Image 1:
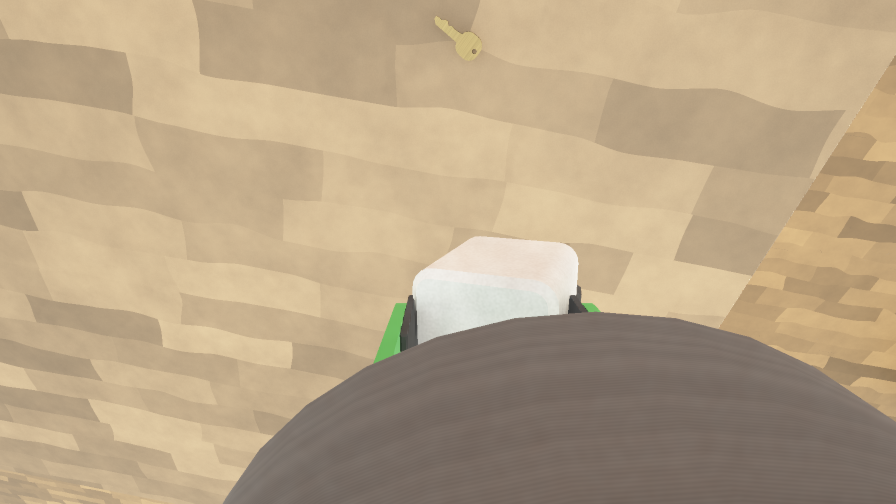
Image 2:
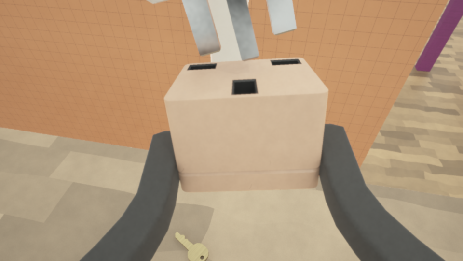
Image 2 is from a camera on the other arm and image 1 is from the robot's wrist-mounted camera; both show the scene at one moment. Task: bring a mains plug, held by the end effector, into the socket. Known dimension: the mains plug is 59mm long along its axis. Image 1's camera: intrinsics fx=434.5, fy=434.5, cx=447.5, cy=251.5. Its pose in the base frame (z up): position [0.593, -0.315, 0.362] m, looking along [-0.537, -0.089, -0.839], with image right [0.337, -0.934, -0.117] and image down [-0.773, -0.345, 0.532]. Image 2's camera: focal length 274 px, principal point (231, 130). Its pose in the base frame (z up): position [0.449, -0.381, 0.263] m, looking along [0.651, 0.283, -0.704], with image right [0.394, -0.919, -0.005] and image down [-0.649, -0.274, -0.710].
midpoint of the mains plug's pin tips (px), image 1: (529, 269)
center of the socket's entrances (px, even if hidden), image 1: (523, 292)
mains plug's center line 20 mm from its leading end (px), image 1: (515, 287)
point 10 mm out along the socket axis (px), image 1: (523, 302)
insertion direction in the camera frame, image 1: [0.19, -0.28, 0.94]
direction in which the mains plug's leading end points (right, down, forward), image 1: [0.38, -0.25, 0.89]
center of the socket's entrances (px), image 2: (244, 75)
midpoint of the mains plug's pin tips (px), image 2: (248, 49)
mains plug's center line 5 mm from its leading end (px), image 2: (243, 30)
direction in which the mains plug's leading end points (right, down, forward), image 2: [0.27, 0.85, 0.45]
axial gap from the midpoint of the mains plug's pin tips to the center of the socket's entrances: 4 mm
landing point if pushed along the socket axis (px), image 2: (249, 63)
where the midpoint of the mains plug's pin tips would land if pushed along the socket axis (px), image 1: (529, 267)

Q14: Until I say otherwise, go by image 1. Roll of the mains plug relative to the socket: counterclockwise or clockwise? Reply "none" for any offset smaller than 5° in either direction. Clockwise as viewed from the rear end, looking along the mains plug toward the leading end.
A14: none

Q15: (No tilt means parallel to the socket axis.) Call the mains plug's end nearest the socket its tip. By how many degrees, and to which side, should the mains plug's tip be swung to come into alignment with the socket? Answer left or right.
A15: 11.8 degrees, left

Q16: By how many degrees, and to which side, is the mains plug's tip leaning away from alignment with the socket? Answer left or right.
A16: 11.8 degrees, right

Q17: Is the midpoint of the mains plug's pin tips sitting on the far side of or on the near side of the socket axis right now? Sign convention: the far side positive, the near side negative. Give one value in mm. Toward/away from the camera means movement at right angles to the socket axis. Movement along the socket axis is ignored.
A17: -11

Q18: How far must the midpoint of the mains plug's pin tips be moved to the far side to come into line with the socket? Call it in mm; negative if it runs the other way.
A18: 11
